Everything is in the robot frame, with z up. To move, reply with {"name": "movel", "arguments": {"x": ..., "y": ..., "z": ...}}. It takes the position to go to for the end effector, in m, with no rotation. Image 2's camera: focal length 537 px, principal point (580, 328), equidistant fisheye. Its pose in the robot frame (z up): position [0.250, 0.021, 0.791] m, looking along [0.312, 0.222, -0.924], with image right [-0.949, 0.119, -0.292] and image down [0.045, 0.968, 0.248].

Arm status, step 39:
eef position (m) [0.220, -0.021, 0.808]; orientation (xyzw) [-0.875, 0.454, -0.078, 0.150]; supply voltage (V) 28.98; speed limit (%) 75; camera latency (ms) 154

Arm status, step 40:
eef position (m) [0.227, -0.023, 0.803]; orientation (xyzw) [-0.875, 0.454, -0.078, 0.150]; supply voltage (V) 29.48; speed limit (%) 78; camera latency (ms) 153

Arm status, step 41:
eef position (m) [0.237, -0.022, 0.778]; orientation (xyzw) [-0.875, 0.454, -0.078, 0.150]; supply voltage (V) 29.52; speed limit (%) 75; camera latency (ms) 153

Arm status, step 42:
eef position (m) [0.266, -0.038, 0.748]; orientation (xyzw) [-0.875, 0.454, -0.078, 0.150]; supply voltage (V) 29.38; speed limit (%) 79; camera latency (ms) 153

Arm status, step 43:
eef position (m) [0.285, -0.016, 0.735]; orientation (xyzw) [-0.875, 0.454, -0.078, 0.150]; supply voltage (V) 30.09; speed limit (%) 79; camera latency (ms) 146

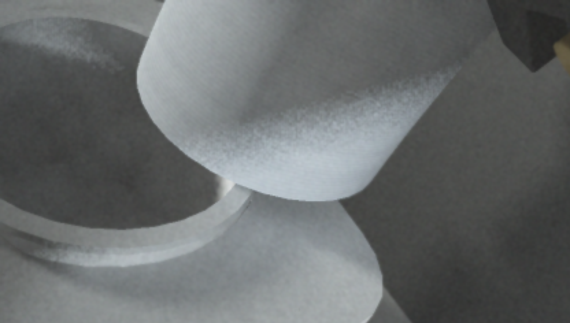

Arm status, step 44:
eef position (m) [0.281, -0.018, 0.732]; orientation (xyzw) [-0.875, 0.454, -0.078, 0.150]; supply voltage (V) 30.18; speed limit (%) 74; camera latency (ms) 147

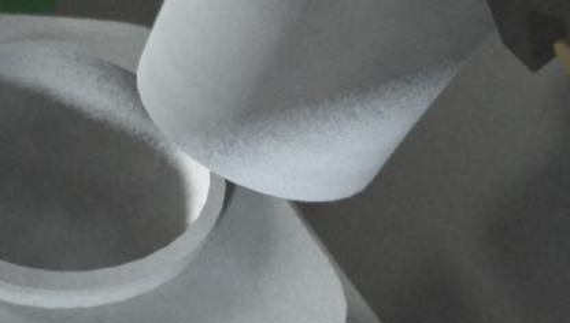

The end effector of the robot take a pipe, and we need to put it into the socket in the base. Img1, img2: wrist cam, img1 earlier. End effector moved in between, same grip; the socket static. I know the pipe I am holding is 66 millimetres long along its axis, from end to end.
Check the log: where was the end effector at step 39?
[0.220, -0.021, 0.808]
